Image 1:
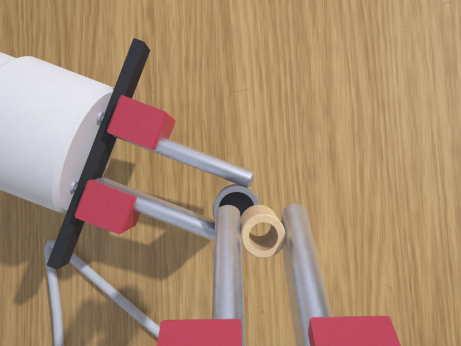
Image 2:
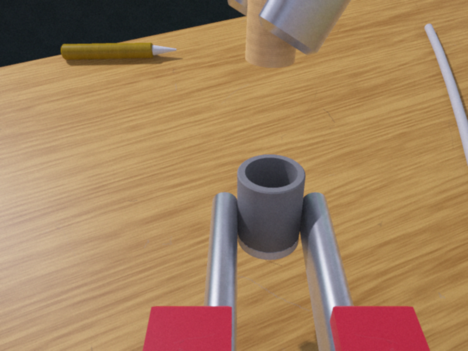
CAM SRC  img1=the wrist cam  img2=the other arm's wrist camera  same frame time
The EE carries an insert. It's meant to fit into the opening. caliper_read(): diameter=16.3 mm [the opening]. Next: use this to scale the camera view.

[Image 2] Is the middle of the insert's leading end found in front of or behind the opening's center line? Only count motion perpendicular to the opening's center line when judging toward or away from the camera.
Behind
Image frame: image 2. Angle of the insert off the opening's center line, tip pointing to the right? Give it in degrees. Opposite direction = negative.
-2.1
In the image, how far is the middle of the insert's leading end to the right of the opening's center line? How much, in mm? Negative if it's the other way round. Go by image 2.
-2
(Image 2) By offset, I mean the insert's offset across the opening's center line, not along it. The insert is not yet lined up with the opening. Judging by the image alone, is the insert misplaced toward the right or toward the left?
Toward the left
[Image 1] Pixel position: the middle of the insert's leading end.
[258, 223]
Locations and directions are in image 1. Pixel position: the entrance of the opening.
[236, 210]
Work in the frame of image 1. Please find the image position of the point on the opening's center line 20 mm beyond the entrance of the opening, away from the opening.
[237, 215]
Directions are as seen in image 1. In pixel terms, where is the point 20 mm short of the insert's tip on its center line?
[262, 234]
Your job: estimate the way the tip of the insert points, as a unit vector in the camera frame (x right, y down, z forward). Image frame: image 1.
[-0.01, -0.04, 1.00]
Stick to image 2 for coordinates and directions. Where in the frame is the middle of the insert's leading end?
[270, 59]
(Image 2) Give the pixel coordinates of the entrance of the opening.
[271, 171]
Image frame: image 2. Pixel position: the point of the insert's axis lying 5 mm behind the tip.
[271, 41]
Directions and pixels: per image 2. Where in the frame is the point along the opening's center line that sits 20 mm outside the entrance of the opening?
[274, 113]
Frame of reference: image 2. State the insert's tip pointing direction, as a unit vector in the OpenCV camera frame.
[-0.04, 0.83, 0.56]
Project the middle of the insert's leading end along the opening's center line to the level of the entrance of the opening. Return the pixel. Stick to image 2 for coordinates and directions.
[265, 158]
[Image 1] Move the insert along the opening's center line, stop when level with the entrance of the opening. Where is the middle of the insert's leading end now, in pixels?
[254, 213]
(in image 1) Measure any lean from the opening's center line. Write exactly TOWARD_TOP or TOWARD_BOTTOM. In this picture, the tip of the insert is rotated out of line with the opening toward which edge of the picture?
TOWARD_TOP
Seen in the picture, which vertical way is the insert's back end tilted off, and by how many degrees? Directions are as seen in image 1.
Down, 2.3°
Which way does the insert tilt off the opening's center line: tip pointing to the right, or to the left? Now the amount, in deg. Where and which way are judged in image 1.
Right, 0.1°
